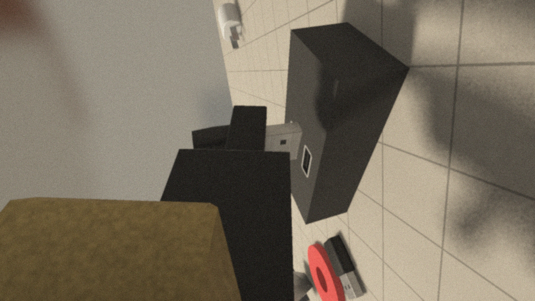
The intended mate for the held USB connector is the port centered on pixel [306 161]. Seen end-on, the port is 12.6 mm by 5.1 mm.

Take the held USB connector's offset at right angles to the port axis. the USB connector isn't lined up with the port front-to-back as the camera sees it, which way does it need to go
back, away from the camera
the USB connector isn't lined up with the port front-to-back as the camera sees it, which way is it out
forward, toward the camera
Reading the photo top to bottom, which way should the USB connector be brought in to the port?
Toward the bottom
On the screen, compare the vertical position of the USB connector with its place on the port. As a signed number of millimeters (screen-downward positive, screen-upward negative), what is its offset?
-7.8 mm
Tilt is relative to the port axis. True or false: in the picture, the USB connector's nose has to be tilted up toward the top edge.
True
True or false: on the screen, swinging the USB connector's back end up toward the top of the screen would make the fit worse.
True
